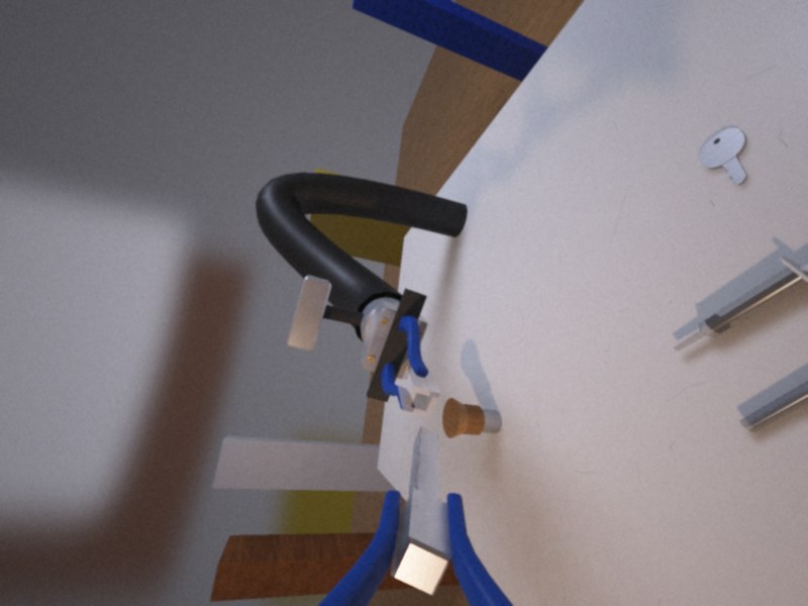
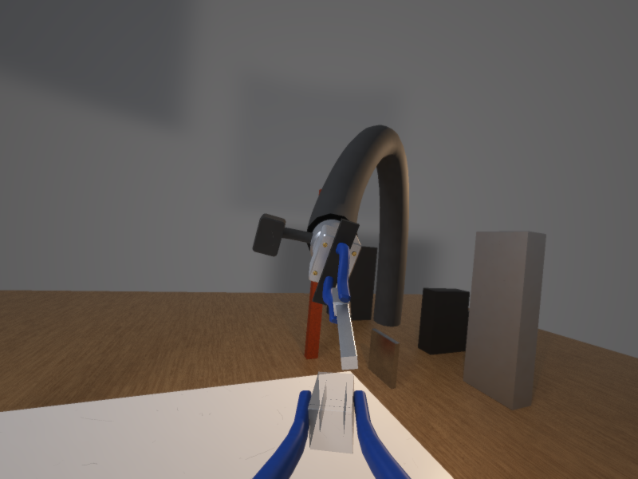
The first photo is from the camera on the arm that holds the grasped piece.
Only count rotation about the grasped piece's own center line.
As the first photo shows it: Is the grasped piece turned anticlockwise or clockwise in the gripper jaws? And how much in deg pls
23.6 degrees clockwise

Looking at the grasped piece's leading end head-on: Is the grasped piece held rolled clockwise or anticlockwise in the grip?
Anticlockwise
